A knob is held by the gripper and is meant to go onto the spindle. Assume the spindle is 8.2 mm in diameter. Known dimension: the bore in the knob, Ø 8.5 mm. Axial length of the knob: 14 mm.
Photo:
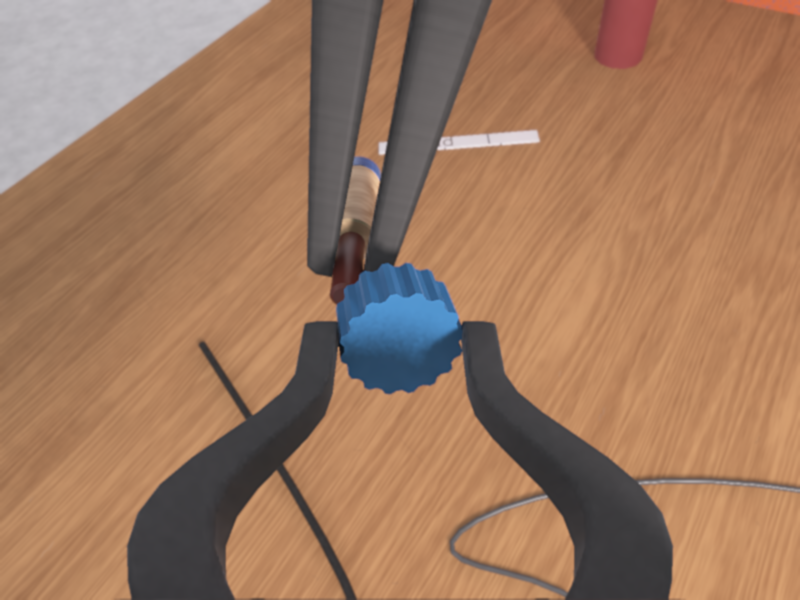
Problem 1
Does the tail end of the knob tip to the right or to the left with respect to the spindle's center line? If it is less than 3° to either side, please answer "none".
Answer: Right
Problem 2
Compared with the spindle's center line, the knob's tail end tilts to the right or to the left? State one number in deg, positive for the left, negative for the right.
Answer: -9
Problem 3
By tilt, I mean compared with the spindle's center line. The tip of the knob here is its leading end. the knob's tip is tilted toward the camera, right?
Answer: no
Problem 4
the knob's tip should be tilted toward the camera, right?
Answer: yes
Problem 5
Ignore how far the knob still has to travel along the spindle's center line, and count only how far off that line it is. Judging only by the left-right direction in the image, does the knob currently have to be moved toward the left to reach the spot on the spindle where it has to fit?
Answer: Yes
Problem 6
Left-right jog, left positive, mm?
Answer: 12.8 mm
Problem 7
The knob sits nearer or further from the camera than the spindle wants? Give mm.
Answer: Nearer, 1.8 mm.
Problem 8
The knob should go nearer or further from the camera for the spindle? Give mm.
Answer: Further, 1.8 mm.
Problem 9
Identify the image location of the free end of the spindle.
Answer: (344, 297)
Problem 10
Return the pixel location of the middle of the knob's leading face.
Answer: (394, 313)
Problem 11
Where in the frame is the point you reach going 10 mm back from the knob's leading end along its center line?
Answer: (400, 337)
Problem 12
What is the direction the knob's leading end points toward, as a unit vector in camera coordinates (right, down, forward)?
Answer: [-0.16, -0.54, 0.83]
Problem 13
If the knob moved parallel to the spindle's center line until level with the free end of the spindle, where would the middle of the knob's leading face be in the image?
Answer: (394, 295)
